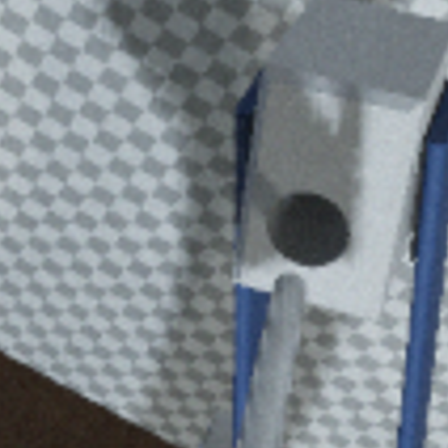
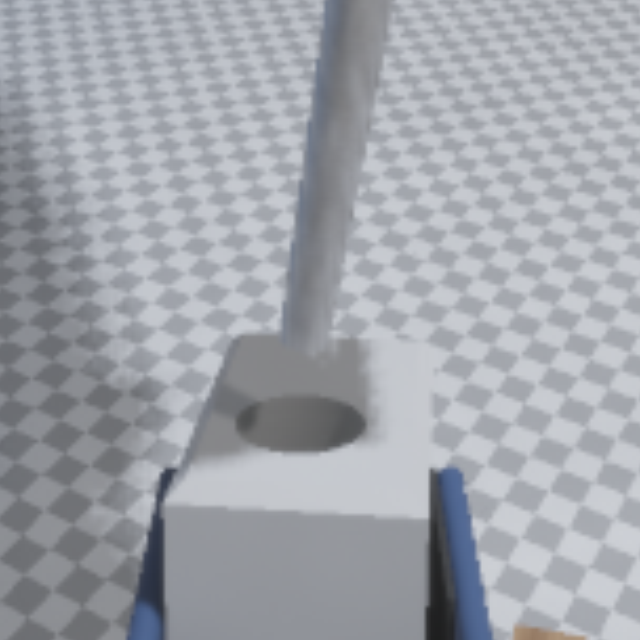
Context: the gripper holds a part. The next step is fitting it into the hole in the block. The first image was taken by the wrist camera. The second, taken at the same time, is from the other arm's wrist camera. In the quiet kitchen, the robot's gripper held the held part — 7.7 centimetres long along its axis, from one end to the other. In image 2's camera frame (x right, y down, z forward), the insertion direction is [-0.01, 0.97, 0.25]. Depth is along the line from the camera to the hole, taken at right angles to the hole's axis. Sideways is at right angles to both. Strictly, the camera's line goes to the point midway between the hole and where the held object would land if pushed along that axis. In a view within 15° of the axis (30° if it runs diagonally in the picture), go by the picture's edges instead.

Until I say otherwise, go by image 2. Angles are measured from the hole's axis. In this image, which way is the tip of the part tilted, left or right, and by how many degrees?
Left, 8 degrees
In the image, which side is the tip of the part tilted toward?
Left
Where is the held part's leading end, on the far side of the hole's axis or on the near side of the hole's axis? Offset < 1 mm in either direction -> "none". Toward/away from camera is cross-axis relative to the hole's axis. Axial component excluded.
near side
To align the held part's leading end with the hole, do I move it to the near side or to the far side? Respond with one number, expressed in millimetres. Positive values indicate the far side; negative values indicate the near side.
3.7
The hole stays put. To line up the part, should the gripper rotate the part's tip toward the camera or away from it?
Rotate the tip 9° toward the camera.
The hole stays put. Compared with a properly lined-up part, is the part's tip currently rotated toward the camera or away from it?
The tip is rotated 9° away from the camera.
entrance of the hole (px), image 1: [307, 230]
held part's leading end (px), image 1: [290, 285]
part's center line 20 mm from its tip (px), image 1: [272, 378]
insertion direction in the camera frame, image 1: [0.29, -0.46, 0.84]
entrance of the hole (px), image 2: [300, 423]
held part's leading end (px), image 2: [303, 338]
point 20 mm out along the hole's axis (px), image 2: [301, 240]
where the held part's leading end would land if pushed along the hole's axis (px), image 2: [303, 439]
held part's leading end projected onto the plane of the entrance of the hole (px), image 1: [308, 250]
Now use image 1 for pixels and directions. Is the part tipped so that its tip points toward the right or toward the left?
Its tip points toward the left.
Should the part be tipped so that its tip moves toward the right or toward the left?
Its tip should move toward the right.
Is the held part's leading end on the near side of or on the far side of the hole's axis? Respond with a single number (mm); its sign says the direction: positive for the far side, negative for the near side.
3.3
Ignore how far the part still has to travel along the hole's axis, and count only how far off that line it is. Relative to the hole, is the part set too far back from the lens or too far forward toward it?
Too far back from the lens, 3.3 mm.
